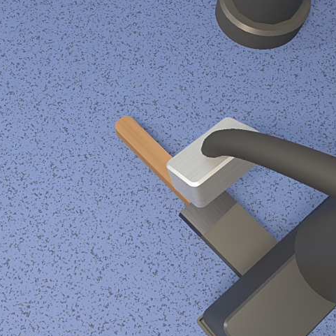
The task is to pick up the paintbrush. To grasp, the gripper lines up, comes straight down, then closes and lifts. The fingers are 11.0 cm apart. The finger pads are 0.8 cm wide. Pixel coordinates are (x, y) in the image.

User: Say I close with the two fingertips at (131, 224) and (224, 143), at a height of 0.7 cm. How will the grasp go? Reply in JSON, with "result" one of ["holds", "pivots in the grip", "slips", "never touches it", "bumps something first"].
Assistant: {"result": "holds"}
